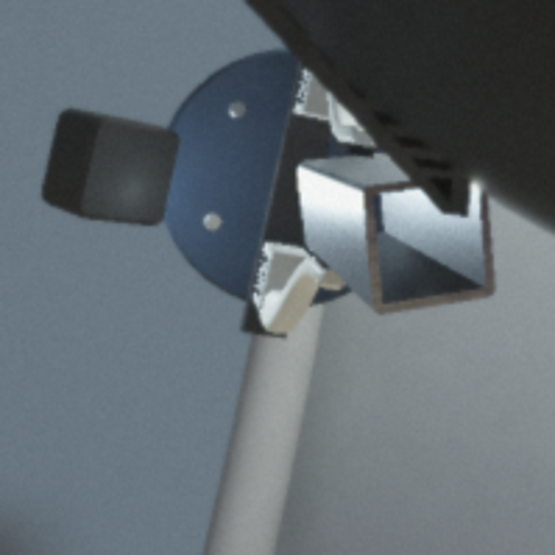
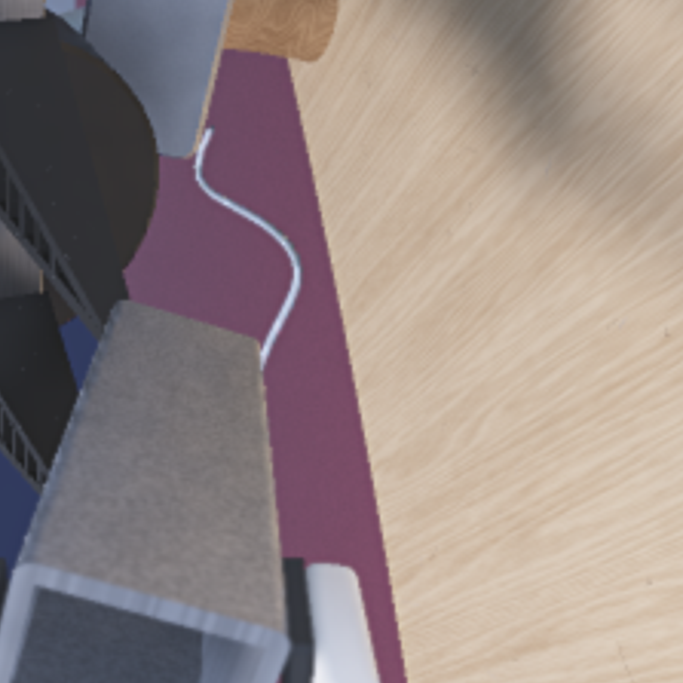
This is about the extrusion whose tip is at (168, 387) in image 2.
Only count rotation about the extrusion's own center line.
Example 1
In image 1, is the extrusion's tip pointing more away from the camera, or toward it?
Toward

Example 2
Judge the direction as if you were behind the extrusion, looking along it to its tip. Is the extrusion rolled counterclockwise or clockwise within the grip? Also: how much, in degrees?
Clockwise, 18 degrees
